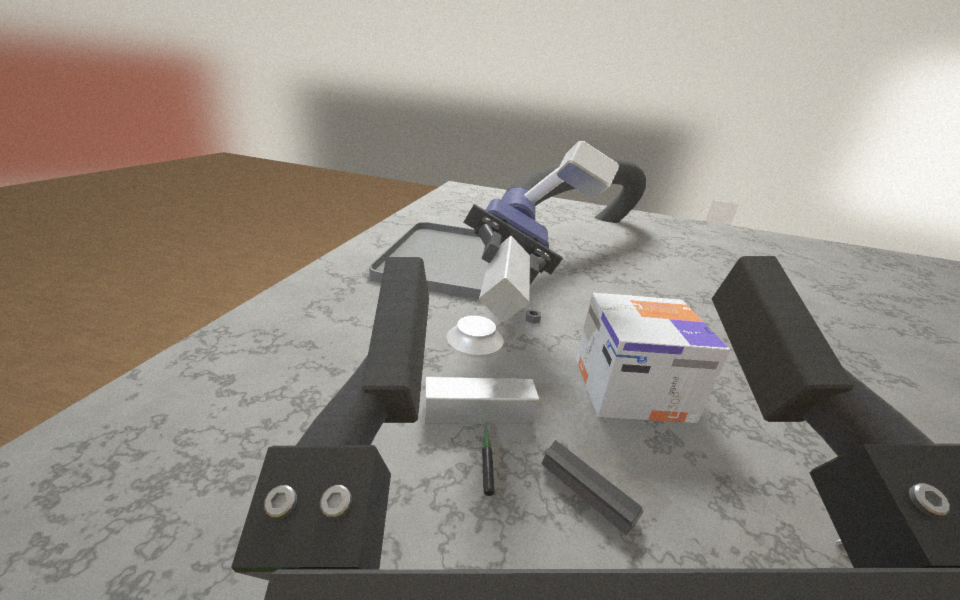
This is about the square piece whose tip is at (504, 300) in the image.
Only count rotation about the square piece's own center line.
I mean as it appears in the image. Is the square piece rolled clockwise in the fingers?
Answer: Yes
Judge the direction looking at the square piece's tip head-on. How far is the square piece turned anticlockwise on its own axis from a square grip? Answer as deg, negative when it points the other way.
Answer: -16
